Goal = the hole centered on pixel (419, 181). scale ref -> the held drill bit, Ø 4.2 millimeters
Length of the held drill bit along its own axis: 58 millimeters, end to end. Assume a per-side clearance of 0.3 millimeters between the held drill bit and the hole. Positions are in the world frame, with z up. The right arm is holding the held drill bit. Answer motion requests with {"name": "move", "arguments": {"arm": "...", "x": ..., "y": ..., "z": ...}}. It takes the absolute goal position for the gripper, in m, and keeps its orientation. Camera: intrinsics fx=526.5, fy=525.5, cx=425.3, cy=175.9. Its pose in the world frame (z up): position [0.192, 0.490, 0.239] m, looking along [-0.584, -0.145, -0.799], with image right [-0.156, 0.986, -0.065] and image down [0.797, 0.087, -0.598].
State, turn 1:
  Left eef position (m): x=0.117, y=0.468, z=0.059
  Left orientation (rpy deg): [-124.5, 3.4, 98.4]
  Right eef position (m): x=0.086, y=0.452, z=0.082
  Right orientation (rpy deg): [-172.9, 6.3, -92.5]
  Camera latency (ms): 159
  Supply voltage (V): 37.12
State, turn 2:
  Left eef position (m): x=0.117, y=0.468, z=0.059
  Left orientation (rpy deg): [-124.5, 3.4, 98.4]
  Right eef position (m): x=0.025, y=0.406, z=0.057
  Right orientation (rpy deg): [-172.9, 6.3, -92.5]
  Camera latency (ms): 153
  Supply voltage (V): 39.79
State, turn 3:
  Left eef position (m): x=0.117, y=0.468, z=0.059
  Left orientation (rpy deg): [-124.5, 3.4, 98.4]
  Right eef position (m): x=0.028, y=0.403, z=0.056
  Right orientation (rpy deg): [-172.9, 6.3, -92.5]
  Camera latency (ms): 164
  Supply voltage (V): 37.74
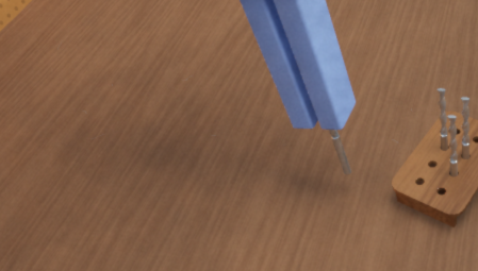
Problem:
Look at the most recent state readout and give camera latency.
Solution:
164 ms

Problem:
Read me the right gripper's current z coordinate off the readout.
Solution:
0.056 m

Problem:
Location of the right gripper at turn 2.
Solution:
x=0.025, y=0.406, z=0.057

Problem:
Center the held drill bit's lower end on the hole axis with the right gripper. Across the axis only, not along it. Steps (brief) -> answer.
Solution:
Now at x=0.028, y=0.403, z=0.056
Move by x=0.001, y=0.039, z=0.000
x: 0.028 + 0.001 = 0.029
y: 0.403 + 0.039 = 0.442
z: 0.056 + 0.000 = 0.056
Answer: {"name": "move", "arguments": {"arm": "right", "x": 0.029, "y": 0.442, "z": 0.056}}
